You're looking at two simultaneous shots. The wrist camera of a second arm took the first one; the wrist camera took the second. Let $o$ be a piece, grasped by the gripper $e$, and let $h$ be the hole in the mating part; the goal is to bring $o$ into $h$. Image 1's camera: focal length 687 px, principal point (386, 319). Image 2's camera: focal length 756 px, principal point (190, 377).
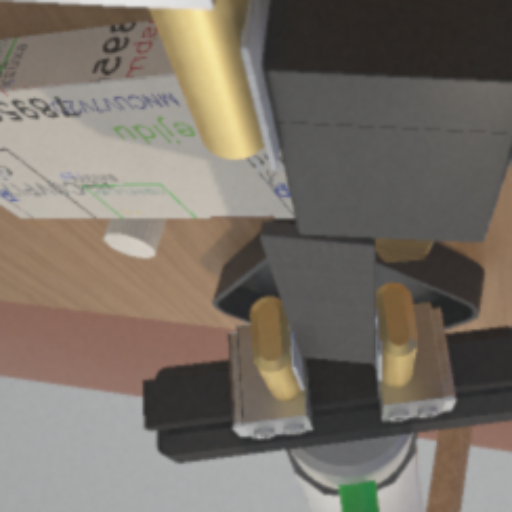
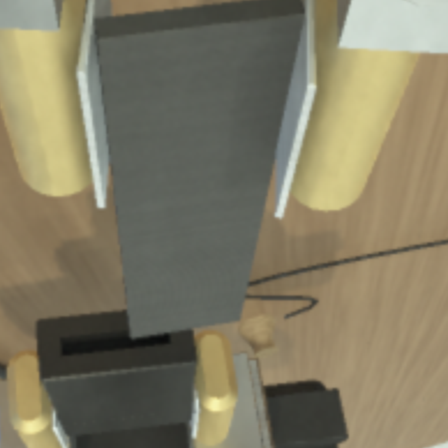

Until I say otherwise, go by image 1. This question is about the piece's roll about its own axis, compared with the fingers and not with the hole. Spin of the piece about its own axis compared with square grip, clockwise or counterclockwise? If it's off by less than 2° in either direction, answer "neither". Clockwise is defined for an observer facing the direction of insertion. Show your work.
Across its tip, its midline runs from (260, 227) to (374, 238)
Square in the fingers, that would run from (260, 239) to (374, 226)
So it's rolled about 13° counterclockwise
=> Counterclockwise

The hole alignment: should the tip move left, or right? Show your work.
Tip at (317, 233), hole at (393, 204)
Gap along the axis ≈ 7.9 mm
Pushed straight in, it lands at (313, 208)
Its miss has a component of 79.5 px left
Scale that way ≈ 6.5 px/mm
Offset = 79.5 / 6.5 = 12.2 mm
=> Right

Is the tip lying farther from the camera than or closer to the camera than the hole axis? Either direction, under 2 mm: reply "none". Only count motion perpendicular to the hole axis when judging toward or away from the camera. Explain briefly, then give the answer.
Image 1: tip at (317, 233), hole at (393, 204)
Image 2: tip at (184, 322), hole at (115, 340)
Let g be the gap along the axis, d the offset away from image 1's camera, and s the offset to the right in image 1
s ≈ -12.2 mm
In image 1 it looks 5.2 mm out along the axis: 0.5 g - 0.86 d - 0.1 s = 5.2
In image 2 it looks 1.2 mm out along the axis: 0.39 g + 0.91 d + 0.15 s = 1.2
Solving: g = 7.9 mm, d = 0.0 mm
=> none
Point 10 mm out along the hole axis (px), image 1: (391, 234)
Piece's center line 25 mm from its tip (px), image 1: (327, 292)
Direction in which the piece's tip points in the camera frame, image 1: [0.02, -0.35, -0.94]
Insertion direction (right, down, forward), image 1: [0.02, -0.35, -0.94]
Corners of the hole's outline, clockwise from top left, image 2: (60, 337), (169, 325), (171, 343), (61, 356)
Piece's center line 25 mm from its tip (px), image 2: (188, 249)
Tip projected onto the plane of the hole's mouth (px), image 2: (183, 340)
